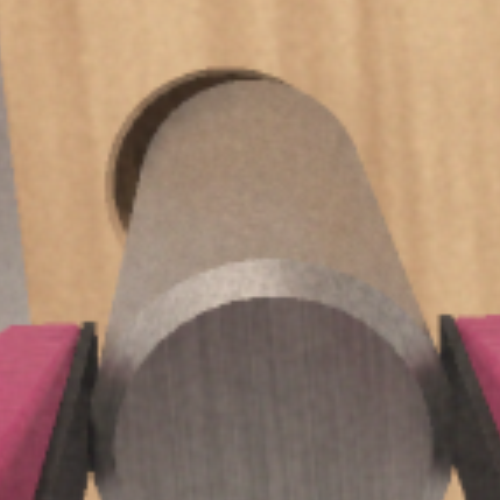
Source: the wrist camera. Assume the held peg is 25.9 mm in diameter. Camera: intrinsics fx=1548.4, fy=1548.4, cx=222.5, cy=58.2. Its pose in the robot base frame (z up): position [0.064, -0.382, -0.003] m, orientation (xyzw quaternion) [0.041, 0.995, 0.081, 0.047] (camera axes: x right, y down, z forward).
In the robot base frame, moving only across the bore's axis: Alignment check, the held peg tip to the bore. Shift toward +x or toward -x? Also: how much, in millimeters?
2.9 mm +x
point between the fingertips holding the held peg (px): (268, 368)

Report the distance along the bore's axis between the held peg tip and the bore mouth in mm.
Unclear when looking along the axis: roughly 0 to 14 mm. A look from the side would help.
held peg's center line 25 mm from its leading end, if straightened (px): (253, 245)

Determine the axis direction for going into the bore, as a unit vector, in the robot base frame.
[0.08, 0.00, -1.00]
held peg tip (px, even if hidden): (251, 186)
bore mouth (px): (226, 187)

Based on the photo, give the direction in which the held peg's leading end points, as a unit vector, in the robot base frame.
[0.09, 0.00, -1.00]

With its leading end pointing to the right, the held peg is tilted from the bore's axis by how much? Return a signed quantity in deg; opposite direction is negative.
-1
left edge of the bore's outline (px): (112, 187)

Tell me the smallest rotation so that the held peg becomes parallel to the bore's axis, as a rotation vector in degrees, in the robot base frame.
[0, 1, 0]

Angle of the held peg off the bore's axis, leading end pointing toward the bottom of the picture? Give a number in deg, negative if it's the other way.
0
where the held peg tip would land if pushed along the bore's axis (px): (251, 185)
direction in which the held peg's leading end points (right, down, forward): [0.00, -0.16, 0.99]
